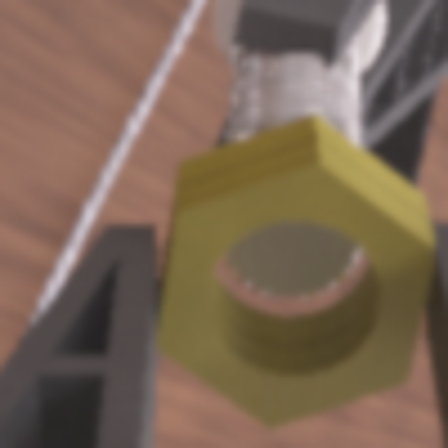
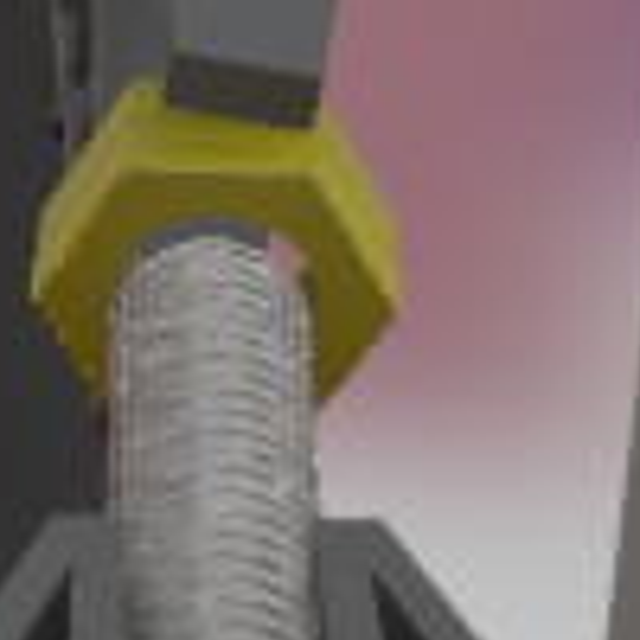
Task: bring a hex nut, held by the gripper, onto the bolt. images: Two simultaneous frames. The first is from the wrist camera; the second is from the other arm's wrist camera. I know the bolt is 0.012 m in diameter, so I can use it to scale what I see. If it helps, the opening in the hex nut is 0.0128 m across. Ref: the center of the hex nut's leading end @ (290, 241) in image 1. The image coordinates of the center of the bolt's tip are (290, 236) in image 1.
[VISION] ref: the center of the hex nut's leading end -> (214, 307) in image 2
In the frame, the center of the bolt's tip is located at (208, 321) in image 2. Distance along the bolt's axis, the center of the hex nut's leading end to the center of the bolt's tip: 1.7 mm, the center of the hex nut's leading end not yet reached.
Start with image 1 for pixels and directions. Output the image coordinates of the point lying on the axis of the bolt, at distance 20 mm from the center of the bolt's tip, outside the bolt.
(286, 364)
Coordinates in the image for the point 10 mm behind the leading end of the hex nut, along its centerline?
(294, 298)
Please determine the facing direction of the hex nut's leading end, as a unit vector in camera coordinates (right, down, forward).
[0.00, -0.40, 0.92]
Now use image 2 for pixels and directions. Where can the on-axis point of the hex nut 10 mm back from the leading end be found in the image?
(219, 219)
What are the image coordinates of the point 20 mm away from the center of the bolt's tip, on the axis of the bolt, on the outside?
(204, 161)
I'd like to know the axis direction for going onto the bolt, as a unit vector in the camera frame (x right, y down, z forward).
[-0.01, 0.57, -0.82]
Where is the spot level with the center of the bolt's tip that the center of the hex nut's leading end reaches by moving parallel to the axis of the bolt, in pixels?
(215, 322)
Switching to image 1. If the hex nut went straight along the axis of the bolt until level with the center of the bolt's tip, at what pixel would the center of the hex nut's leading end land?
(290, 232)
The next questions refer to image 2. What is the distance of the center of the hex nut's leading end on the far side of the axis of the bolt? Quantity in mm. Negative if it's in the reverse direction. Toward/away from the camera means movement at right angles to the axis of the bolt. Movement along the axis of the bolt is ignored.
0.1
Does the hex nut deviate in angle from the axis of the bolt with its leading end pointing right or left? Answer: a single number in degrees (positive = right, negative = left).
-2.6
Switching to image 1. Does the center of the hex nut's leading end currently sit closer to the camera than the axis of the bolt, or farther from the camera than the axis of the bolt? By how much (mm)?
Closer, 0.4 mm
